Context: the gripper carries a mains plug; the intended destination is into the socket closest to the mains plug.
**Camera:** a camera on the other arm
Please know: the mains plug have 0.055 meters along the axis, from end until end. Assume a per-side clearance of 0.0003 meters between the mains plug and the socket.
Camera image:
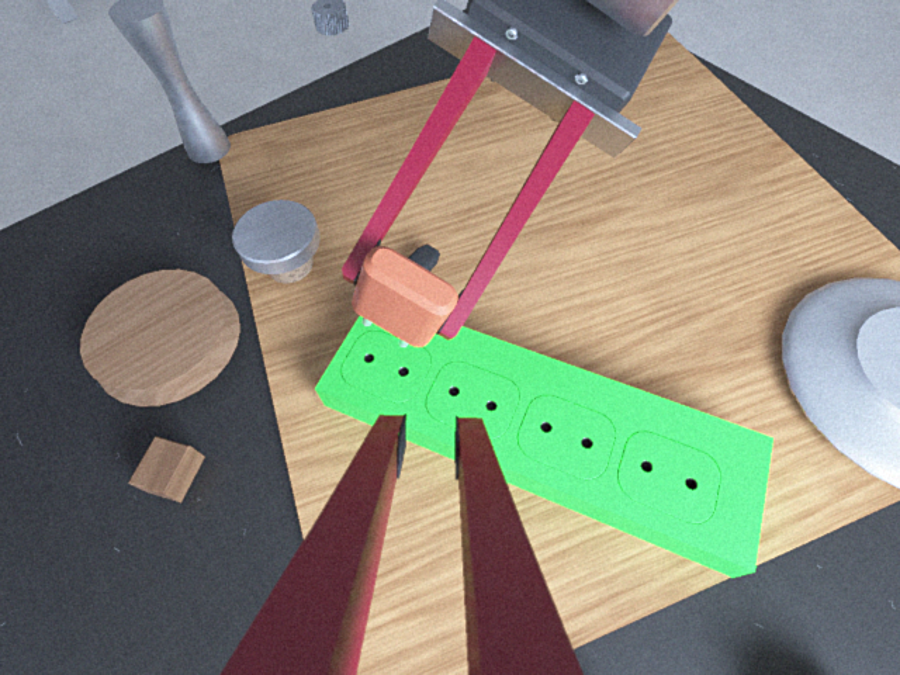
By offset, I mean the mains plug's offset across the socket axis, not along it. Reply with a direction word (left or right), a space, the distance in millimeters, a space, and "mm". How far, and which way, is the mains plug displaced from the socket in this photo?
right 3.4 mm

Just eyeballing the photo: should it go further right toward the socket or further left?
It should go further left.

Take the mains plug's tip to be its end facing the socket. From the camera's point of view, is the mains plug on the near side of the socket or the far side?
The far side.

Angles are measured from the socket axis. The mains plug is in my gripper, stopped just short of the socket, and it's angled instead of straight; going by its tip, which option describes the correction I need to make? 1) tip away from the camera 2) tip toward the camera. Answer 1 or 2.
2

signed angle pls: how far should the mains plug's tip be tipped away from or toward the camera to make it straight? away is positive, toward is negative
-14°

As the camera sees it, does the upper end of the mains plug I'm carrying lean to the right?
Yes

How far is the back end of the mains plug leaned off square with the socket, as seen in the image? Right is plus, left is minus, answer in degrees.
15°
